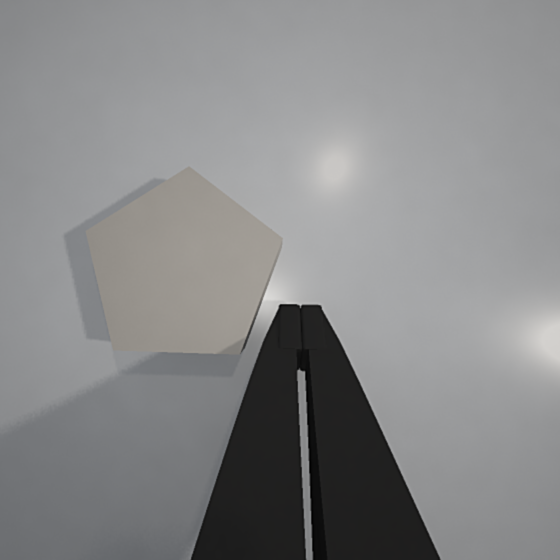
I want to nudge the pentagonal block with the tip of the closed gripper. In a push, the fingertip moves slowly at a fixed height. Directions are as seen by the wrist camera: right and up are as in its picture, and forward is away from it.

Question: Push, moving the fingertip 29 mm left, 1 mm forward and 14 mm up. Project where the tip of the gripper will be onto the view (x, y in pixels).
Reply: (233, 286)

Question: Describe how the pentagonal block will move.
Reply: It slides along with almost no turn.

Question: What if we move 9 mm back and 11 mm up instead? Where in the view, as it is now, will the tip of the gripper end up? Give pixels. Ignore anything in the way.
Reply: (300, 292)

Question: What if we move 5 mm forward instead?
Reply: (298, 315)

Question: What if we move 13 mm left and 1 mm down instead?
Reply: (268, 319)
